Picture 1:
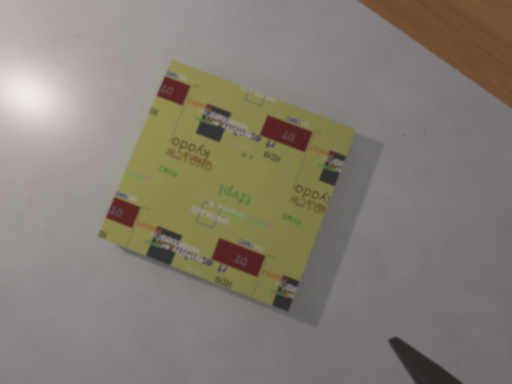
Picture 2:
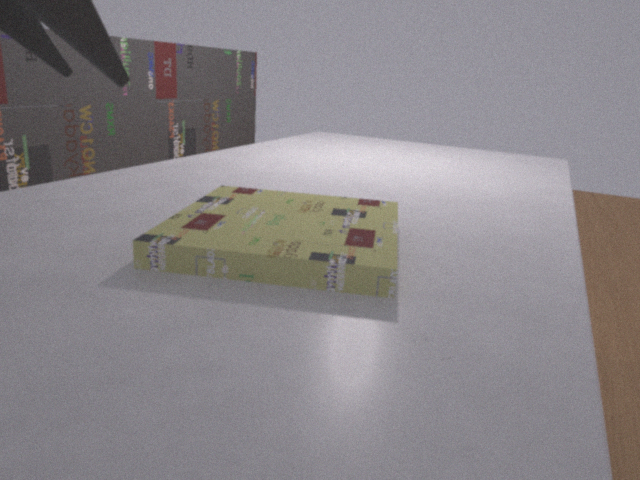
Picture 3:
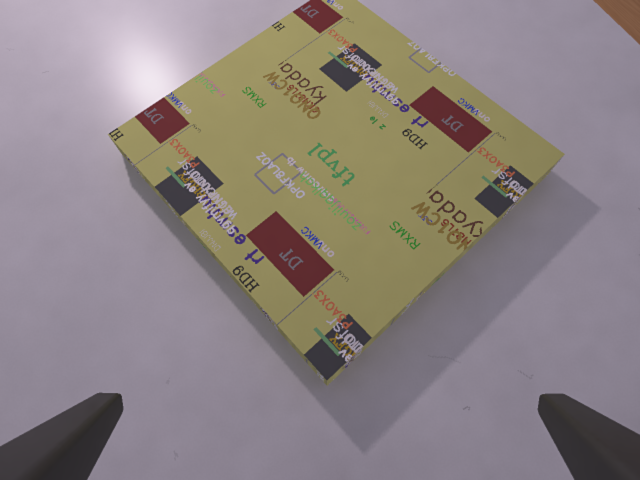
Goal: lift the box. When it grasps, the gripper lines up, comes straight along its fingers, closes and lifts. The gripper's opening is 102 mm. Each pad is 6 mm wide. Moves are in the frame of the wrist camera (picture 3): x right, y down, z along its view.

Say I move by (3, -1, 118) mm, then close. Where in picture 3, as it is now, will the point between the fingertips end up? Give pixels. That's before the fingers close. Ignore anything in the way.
(330, 319)

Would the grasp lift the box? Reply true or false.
false

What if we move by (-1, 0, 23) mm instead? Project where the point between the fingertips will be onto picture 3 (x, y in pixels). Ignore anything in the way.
(323, 376)

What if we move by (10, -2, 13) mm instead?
(365, 377)

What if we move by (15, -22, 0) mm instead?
(388, 313)

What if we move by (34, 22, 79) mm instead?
(407, 390)

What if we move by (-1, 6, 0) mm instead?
(325, 428)

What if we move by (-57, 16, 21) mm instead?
(129, 432)

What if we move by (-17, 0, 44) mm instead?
(277, 358)
